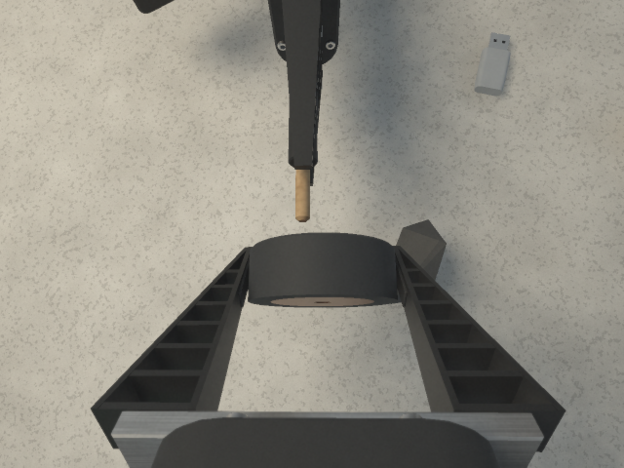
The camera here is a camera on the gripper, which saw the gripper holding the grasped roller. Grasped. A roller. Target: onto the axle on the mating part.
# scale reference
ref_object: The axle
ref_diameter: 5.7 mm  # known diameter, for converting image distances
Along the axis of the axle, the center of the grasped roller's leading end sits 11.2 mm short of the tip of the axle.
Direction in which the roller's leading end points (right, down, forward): [0.00, -0.97, 0.25]
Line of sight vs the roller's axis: 77°
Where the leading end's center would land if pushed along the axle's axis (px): (321, 223)
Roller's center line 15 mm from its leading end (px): (322, 290)
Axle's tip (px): (302, 221)
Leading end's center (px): (321, 251)
